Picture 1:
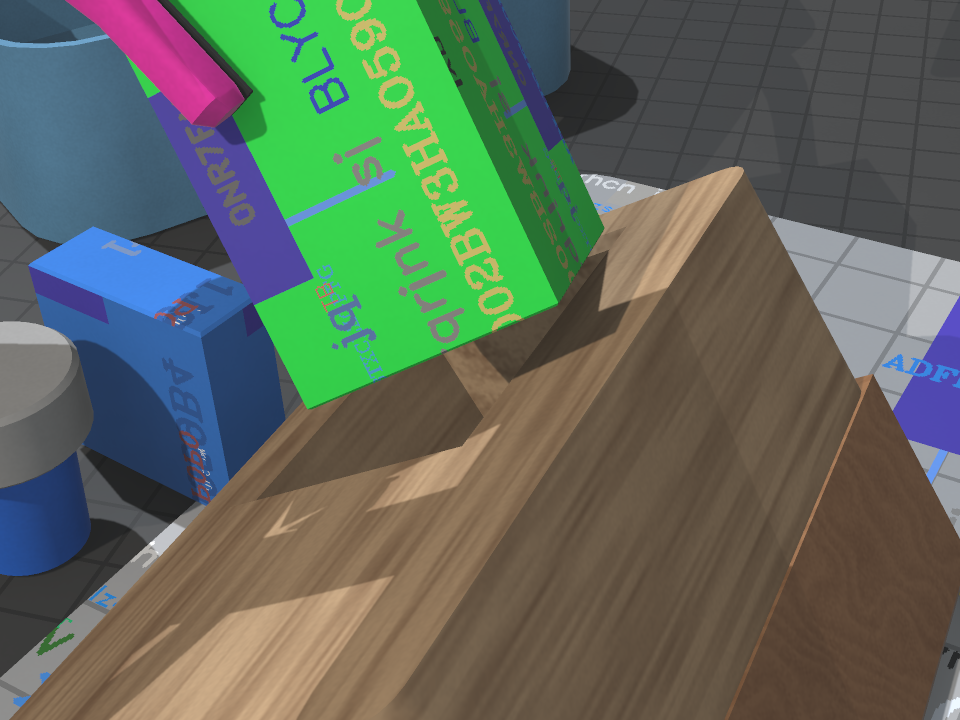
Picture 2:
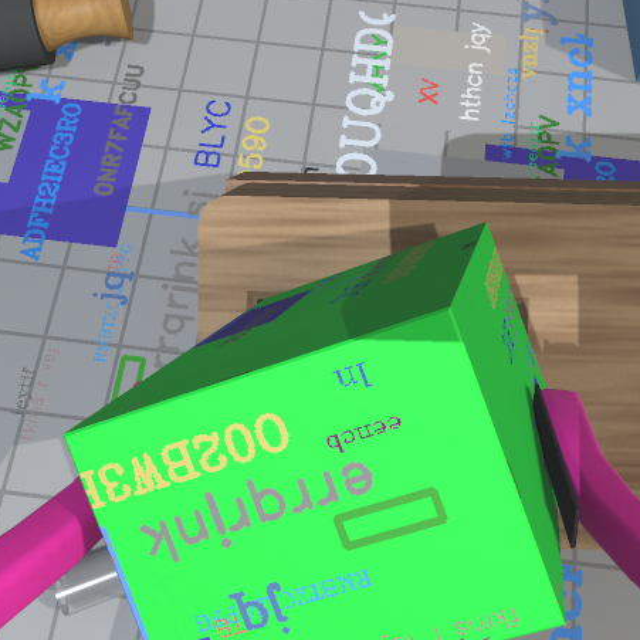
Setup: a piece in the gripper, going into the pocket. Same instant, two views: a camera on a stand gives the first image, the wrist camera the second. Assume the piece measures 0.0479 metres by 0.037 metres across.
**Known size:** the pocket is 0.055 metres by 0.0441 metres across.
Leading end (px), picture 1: (469, 312)
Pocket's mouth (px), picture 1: (431, 363)
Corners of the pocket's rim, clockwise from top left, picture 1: (413, 307), (612, 236), (457, 440), (241, 497)
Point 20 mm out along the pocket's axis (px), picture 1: (362, 255)
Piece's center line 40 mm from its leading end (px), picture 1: (345, 56)
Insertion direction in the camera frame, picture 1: [0.51, 0.81, 0.31]
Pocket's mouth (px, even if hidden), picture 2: (384, 406)
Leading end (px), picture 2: (405, 346)
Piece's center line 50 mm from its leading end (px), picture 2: (361, 423)
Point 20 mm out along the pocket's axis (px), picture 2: (387, 437)
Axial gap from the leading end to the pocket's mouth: 0.0072 m
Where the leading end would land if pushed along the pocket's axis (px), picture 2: (403, 337)
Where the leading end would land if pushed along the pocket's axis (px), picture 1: (494, 353)
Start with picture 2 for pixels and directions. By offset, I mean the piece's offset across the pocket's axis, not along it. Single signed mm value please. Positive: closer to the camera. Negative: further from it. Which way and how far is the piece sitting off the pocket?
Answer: 14.1
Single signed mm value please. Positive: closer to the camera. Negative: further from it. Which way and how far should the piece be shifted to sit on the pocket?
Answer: -14.1
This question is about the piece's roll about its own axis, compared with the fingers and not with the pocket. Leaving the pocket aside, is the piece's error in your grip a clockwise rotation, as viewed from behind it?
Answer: No
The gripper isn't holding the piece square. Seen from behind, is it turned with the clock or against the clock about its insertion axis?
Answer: It's turned against the clock.
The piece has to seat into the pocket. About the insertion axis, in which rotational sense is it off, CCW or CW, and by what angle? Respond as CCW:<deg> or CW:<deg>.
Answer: CCW:22
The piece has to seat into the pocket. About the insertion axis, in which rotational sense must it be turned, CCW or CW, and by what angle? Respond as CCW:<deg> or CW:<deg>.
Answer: CW:22
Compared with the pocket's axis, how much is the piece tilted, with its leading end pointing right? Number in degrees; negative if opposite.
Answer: 10
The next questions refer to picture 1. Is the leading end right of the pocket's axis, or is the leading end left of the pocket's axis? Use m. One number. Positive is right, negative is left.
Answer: 0.0087
